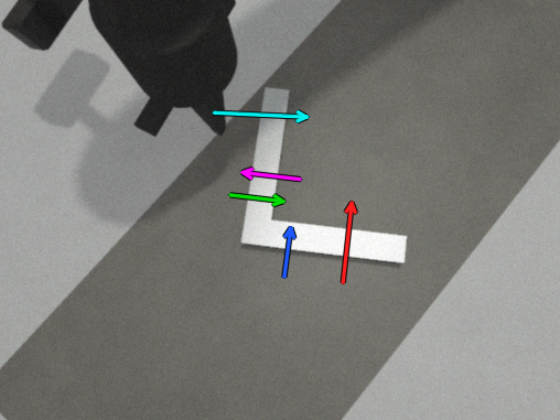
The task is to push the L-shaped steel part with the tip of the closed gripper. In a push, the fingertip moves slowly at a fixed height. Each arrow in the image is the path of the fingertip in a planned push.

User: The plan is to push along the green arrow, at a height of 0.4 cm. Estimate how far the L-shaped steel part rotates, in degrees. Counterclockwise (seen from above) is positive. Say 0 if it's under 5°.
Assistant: 0
